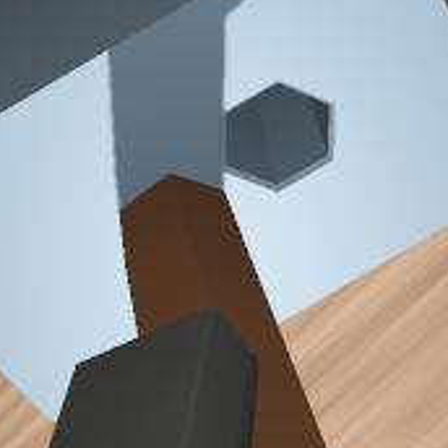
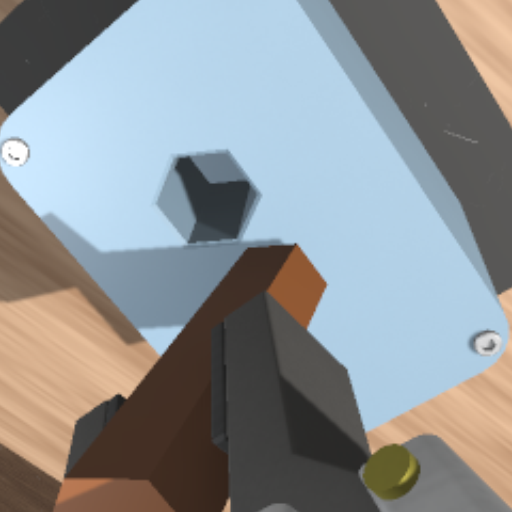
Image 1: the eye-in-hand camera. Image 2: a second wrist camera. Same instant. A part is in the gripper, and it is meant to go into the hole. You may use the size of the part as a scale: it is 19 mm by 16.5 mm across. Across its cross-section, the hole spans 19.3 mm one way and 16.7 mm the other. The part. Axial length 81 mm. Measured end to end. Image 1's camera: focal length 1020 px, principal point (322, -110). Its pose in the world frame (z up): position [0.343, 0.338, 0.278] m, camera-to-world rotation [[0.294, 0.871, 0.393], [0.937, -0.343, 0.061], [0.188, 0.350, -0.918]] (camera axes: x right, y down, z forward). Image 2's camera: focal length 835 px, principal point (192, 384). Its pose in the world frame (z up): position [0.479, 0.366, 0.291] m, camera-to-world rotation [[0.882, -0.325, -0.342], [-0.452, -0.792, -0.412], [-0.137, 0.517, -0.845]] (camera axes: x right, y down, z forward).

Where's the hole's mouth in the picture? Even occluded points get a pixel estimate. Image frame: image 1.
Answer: (278, 137)
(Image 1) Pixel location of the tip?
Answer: (175, 227)
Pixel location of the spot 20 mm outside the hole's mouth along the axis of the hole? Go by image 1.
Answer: (298, 218)
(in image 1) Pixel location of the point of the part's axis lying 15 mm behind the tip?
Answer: (190, 281)
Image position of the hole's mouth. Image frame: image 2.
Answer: (205, 200)
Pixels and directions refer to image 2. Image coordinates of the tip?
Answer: (277, 287)
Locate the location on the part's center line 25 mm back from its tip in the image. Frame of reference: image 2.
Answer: (246, 339)
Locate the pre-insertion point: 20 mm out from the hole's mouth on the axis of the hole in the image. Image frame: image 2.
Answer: (190, 240)
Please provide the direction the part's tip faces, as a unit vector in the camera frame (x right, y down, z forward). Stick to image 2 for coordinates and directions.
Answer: [0.29, -0.44, 0.85]
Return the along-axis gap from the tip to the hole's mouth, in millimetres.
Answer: 4.2
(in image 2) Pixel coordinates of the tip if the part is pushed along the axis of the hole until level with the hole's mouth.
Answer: (278, 278)
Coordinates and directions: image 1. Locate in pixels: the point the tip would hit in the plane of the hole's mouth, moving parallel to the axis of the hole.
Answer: (173, 210)
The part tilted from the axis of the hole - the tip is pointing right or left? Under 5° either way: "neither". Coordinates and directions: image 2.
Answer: Right
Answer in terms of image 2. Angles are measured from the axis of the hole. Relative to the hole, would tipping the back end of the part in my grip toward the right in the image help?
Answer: Yes
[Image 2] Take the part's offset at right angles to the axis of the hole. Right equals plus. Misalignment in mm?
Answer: 16.8 mm
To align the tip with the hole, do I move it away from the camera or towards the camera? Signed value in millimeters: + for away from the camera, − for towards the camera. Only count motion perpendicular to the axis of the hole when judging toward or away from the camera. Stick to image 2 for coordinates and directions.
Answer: -12.1
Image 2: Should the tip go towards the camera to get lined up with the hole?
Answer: Yes
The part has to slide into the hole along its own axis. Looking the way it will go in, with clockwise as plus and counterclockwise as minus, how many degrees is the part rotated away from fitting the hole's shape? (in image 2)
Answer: -3°
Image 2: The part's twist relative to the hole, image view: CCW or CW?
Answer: CCW
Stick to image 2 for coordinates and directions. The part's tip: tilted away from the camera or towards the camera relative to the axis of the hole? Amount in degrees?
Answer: 2° away
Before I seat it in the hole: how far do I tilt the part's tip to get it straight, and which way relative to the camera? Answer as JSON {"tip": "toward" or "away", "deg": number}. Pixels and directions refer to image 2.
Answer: {"tip": "toward", "deg": 2}
